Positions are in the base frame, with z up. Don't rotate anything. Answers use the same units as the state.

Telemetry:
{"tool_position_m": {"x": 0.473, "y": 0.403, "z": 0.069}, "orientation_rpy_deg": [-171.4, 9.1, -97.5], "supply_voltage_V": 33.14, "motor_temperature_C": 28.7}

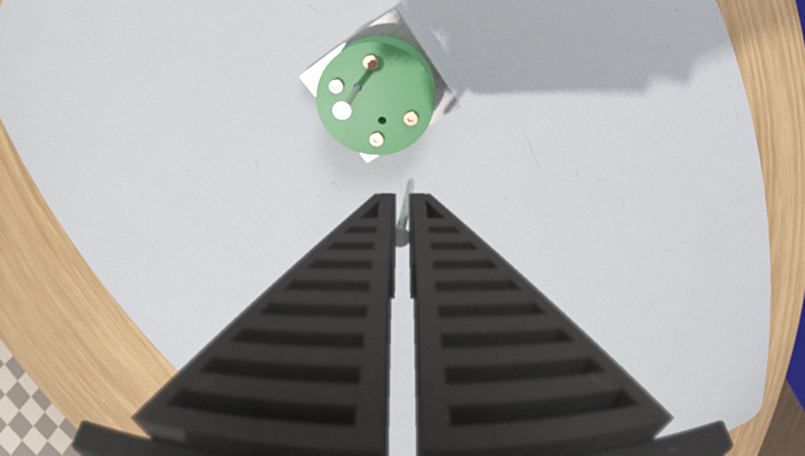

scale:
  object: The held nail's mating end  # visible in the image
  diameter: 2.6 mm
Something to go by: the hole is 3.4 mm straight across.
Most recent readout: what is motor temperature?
28.7 C
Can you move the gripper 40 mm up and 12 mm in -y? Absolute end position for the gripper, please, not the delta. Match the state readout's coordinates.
{"x": 0.473, "y": 0.391, "z": 0.109}
